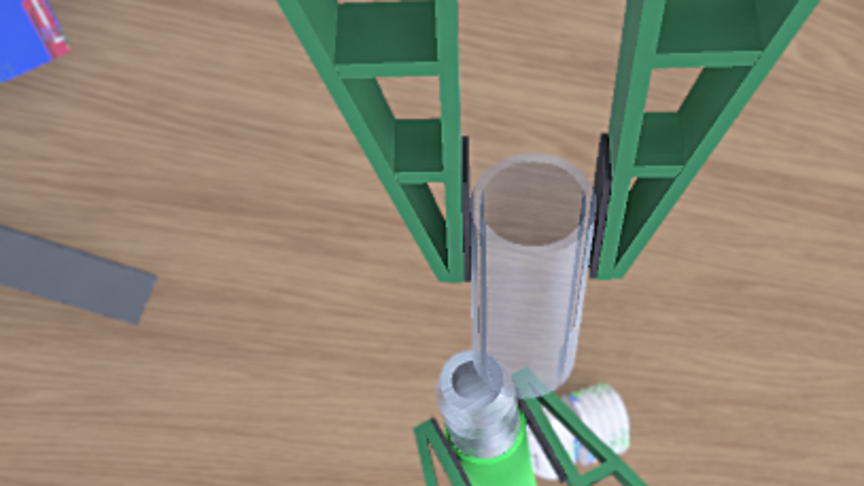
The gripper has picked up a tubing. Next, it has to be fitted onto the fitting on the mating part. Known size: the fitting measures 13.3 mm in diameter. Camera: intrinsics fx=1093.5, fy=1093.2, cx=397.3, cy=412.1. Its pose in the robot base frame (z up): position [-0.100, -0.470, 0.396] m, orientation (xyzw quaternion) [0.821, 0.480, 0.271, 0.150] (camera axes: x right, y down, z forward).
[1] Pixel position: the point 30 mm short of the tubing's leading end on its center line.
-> (530, 244)
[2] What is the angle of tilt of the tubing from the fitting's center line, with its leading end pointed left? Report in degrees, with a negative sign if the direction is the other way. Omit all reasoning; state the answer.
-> 7
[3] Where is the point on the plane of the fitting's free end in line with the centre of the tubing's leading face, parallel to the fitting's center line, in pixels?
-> (523, 357)
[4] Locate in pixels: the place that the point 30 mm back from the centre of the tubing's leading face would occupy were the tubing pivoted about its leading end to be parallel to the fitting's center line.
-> (512, 276)
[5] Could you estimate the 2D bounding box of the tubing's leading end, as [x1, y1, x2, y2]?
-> [472, 311, 574, 399]
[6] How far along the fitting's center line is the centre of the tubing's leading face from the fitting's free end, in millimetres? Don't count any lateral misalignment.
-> 2 mm
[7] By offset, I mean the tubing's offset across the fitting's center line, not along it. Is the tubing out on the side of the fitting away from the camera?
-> Yes
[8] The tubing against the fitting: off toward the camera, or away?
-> away
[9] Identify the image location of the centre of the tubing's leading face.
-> (523, 354)
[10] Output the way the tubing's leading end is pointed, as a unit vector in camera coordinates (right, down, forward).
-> [0.07, 0.46, 0.89]
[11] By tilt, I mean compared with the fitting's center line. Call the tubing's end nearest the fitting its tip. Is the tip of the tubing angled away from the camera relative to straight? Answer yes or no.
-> no
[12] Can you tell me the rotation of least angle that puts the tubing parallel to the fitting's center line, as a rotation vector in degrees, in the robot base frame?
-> [5, 6, 7]
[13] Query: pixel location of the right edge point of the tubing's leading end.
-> (573, 346)
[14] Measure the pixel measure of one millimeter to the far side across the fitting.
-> 5.8
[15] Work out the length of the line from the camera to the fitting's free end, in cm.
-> 17.9 cm
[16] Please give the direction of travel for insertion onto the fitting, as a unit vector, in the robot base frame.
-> [0.83, 0.00, -0.56]
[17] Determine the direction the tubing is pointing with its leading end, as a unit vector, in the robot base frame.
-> [0.87, -0.15, -0.46]
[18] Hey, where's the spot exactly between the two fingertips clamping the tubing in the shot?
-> (529, 258)
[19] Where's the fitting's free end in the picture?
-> (471, 380)
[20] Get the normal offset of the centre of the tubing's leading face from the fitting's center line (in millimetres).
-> 9 mm
